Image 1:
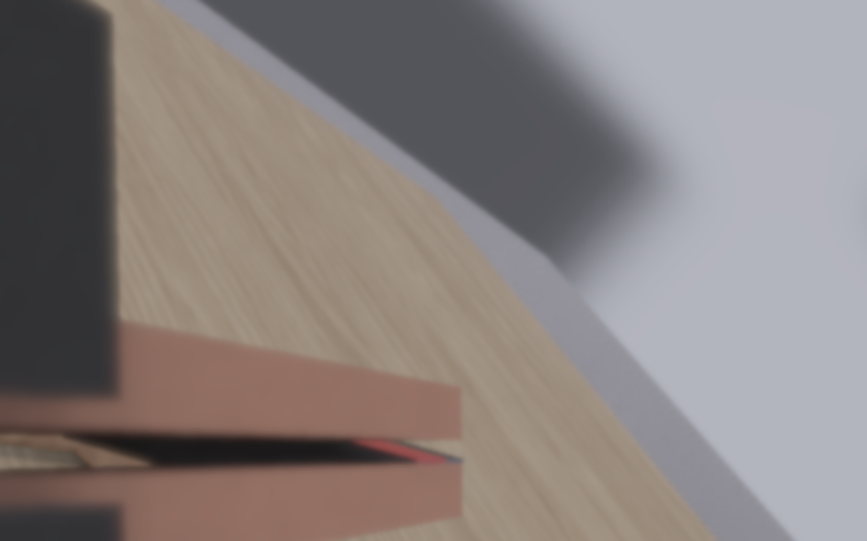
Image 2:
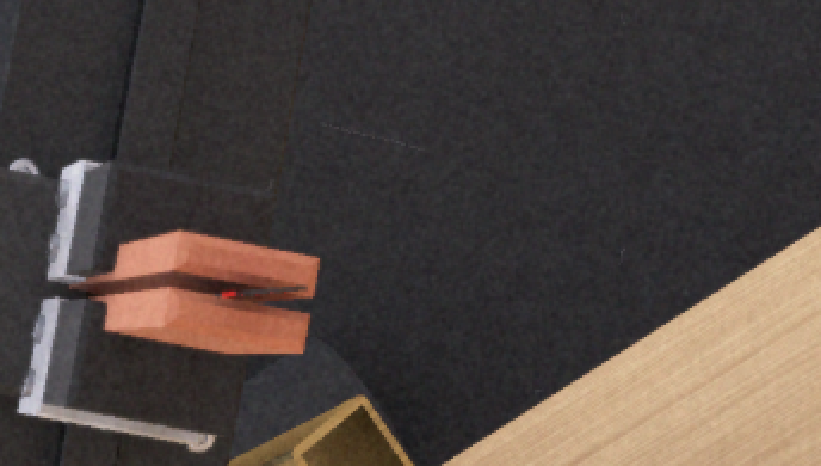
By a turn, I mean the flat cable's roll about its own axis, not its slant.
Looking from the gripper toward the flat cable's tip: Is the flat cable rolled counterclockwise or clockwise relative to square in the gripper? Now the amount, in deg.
Clockwise, 15°
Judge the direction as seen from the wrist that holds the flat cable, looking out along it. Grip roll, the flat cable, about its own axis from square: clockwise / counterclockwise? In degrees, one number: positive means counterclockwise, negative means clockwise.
-15
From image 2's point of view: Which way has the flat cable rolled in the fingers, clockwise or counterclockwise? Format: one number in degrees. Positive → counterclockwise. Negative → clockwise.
+15
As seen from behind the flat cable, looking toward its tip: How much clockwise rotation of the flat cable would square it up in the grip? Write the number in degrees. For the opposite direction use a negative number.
-15
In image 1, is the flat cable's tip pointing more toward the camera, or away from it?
Away
